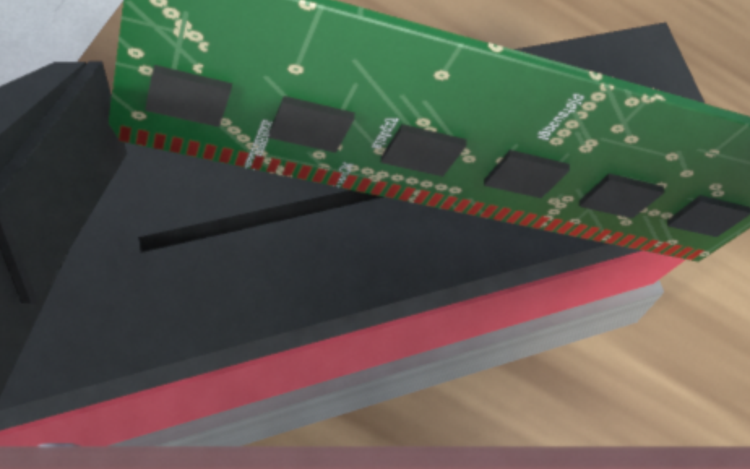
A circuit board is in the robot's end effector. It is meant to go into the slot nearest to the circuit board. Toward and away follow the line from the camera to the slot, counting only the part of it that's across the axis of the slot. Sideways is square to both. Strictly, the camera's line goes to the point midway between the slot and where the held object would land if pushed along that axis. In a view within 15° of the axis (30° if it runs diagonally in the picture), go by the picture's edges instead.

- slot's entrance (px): (438, 177)
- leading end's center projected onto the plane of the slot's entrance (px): (425, 226)
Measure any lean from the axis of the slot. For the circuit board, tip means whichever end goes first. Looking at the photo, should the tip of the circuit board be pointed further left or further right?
It should be pointed further right.
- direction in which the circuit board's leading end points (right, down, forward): [-0.39, 0.50, 0.77]
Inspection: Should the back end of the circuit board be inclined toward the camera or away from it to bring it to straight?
The back end should be inclined 9° toward the camera.
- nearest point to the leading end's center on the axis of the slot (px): (450, 151)
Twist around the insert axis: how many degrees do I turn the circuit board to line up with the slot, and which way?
21°, counterclockwise
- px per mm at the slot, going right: 6.6
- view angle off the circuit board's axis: 34 degrees
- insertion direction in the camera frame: [-0.22, 0.45, 0.87]
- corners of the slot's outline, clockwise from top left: (148, 234), (669, 118), (675, 130), (151, 250)
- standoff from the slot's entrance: 9.2 mm
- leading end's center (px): (436, 203)
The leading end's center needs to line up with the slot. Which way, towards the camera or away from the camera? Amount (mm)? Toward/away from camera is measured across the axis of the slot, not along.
away, 8.3 mm
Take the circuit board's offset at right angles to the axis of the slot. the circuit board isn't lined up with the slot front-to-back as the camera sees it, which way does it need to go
back, away from the camera
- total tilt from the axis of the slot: 12 degrees
